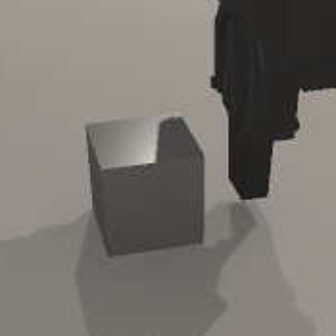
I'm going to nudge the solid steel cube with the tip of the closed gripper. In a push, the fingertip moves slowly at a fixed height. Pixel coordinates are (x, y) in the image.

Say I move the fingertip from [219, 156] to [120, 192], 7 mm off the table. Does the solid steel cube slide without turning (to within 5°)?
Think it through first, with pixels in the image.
In the image, it goes mostly left.
The center of mass is at [144, 183]. Projected to the push's height, it's at [145, 208].
The push's line passes above the center of mass.
Pushing left, above the center of mass, turns it counterclockwise.
Answer: No
